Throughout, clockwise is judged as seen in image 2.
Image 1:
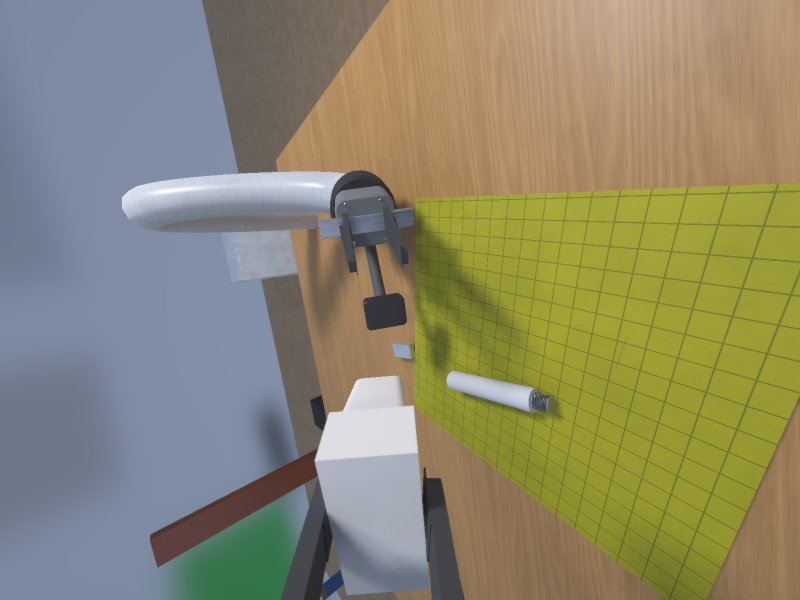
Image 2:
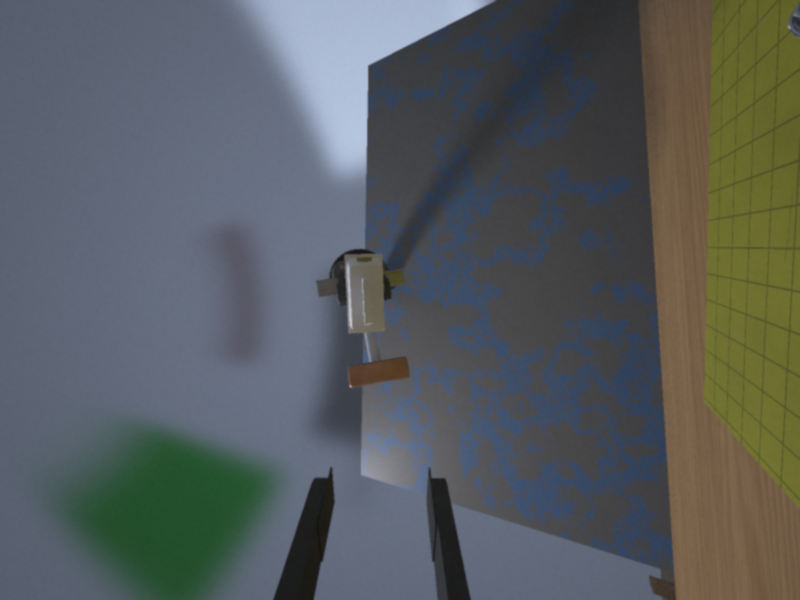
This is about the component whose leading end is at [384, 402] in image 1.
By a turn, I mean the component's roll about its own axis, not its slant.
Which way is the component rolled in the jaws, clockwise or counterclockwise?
clockwise
